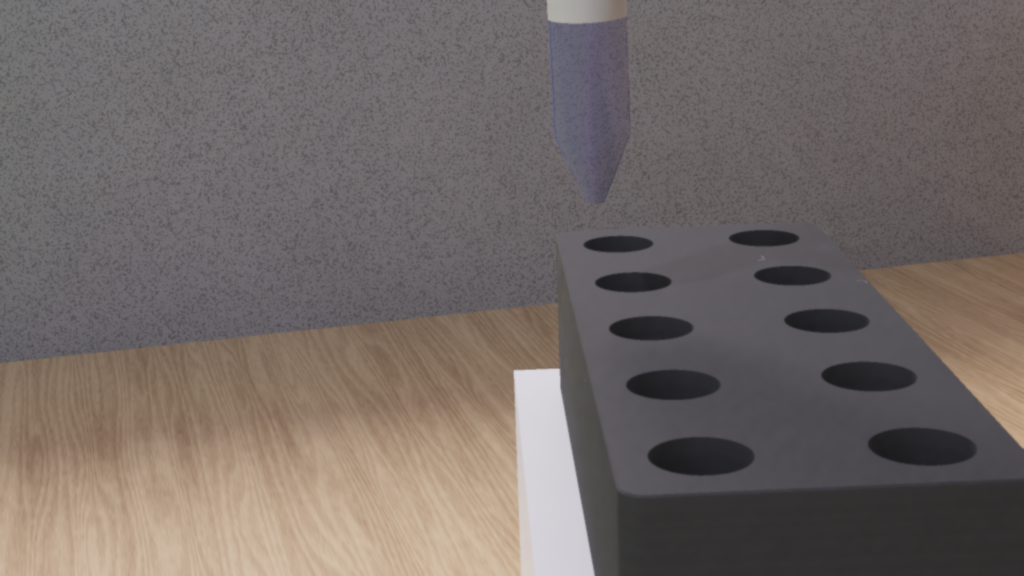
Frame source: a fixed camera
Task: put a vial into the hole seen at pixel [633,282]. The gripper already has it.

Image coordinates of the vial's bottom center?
(595, 201)

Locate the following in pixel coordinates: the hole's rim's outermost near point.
(633, 292)

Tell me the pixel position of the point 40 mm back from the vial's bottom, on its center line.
(587, 22)

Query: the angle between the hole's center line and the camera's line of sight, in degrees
75 degrees

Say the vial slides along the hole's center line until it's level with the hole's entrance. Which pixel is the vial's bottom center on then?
(597, 299)

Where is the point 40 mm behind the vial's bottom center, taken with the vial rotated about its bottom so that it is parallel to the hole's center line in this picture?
(591, 20)

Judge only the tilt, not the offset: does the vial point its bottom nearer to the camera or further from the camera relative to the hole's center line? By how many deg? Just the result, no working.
further, 3 degrees

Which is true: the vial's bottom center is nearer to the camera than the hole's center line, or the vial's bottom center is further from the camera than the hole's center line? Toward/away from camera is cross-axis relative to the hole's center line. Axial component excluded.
nearer
